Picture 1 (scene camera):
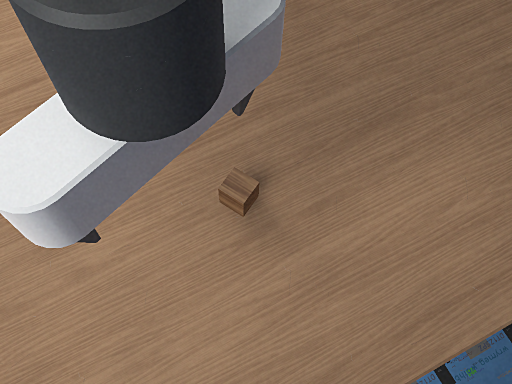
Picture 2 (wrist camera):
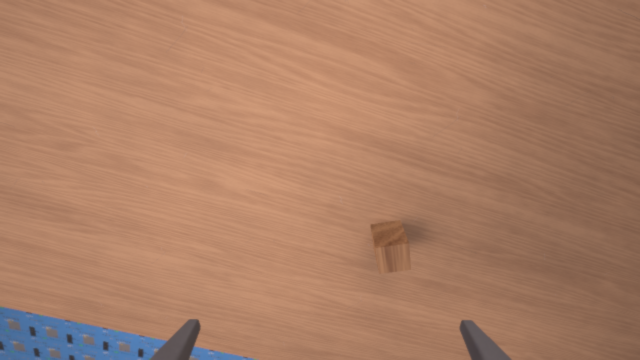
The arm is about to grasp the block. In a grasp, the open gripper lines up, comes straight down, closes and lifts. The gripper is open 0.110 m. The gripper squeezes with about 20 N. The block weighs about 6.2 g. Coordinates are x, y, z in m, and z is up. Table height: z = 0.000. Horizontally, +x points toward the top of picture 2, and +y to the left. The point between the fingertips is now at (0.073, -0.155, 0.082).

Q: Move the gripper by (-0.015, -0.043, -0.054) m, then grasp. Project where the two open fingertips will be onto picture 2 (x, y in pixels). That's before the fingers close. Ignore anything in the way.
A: (307, 263) and (490, 263)

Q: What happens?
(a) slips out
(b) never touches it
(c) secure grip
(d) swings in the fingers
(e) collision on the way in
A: b

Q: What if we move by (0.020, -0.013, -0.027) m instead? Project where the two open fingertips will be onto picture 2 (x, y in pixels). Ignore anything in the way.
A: (241, 245) and (475, 244)

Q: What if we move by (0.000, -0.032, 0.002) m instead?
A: (272, 328) and (539, 329)

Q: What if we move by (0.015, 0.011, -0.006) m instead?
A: (172, 285) and (435, 285)
